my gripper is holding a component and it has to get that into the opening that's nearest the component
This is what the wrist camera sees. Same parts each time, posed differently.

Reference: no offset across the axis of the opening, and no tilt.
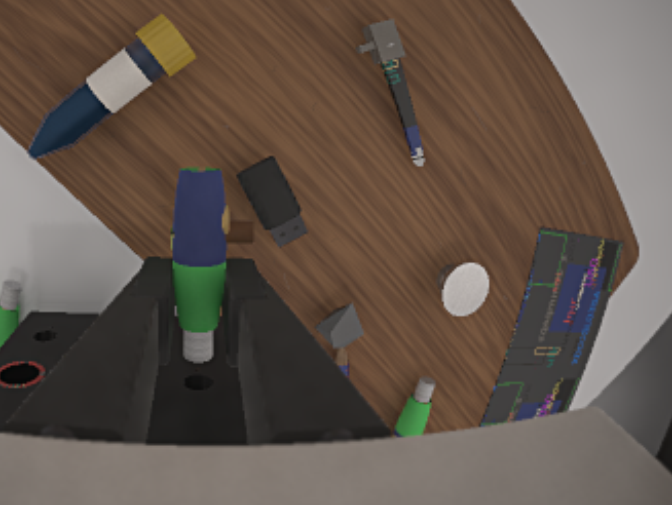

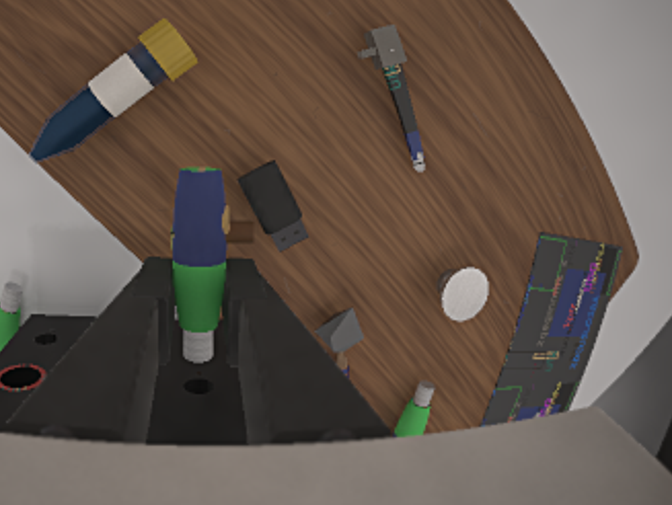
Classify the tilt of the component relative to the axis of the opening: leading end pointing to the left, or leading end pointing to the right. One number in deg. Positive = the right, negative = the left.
0

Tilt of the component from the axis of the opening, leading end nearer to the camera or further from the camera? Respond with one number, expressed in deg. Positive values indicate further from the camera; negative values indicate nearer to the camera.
0

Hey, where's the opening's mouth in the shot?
(198, 386)

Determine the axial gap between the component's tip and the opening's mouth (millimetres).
11.1

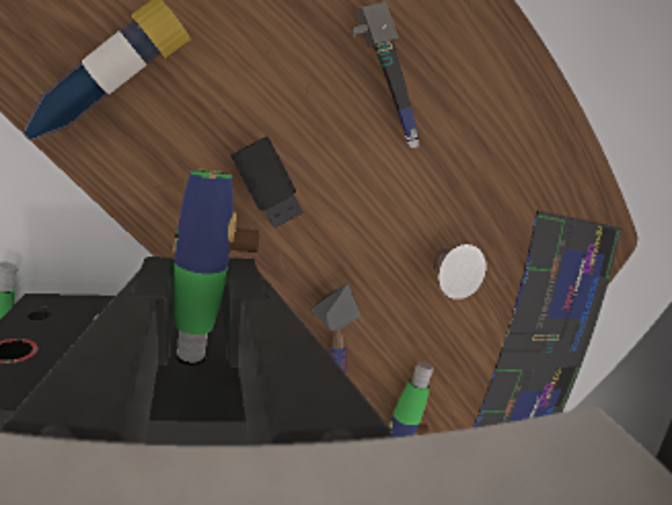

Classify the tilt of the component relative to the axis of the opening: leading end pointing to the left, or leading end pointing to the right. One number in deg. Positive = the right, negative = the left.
-5

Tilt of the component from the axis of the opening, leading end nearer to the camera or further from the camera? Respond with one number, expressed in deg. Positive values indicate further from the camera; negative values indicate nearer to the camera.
5

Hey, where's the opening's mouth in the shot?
(191, 357)

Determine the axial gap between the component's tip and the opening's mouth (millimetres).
1.3

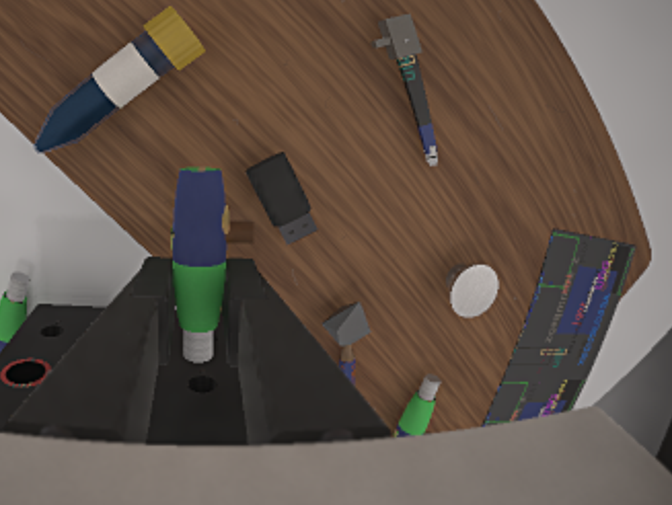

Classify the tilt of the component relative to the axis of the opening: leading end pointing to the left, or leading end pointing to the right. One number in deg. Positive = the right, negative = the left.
0

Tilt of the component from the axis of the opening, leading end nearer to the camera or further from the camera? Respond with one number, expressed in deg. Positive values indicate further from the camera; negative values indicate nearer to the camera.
-3

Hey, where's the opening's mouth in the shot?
(202, 384)

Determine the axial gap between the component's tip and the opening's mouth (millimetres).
10.9

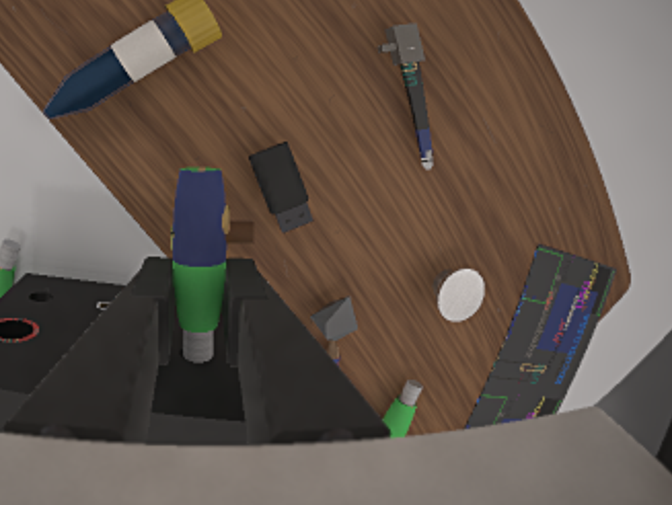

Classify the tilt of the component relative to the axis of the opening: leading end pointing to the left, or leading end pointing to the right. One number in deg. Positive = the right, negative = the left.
6

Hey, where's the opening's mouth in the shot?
(194, 353)

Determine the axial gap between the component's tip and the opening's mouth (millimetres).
0.6

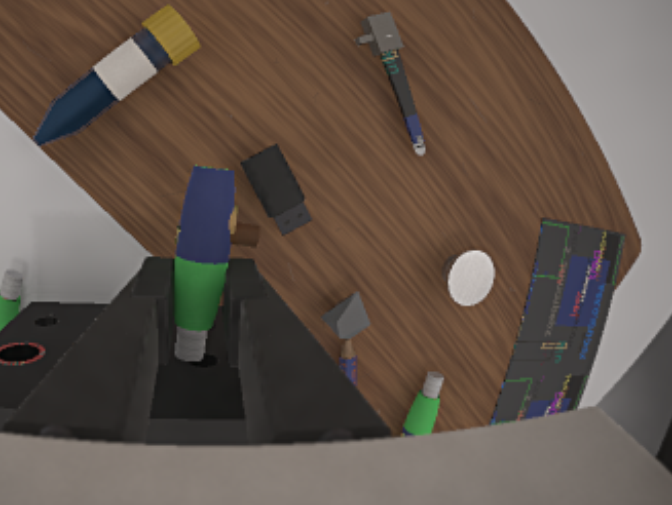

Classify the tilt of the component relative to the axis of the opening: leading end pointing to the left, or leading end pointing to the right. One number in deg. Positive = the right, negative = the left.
-7

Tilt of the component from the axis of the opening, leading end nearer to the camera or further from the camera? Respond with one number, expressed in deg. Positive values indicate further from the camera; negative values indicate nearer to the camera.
0

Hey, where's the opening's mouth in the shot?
(203, 360)

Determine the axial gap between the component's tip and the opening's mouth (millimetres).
1.5

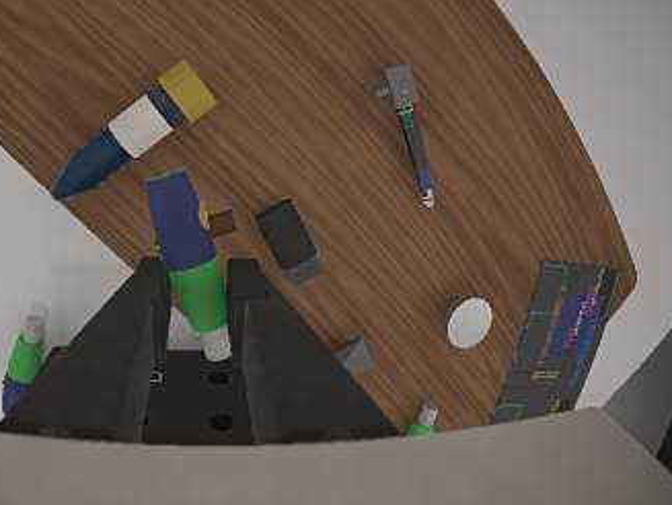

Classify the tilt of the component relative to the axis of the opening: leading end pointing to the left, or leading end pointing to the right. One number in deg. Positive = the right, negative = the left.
17

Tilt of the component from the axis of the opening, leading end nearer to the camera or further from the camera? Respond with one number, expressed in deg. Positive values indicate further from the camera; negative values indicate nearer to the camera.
1

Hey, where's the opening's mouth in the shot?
(221, 422)

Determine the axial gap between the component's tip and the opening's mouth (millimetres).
28.4

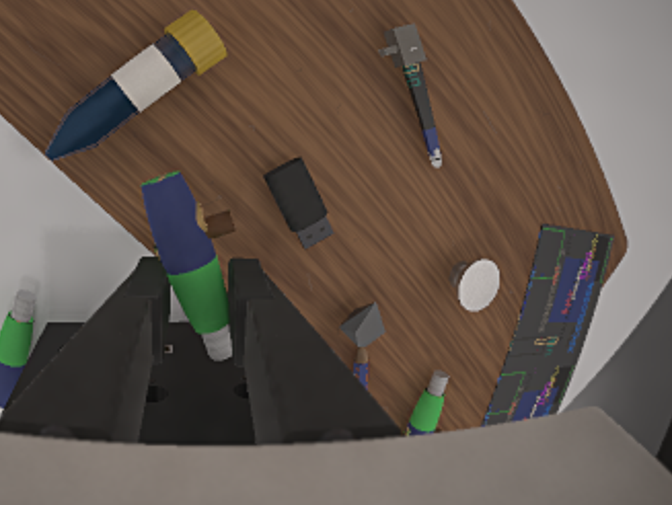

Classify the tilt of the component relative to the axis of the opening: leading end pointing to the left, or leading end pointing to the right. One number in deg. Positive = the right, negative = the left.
19

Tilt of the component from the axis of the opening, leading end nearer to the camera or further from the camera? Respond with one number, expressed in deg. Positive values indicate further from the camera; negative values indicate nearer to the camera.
4

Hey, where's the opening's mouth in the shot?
(248, 390)

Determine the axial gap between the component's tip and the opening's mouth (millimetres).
10.5
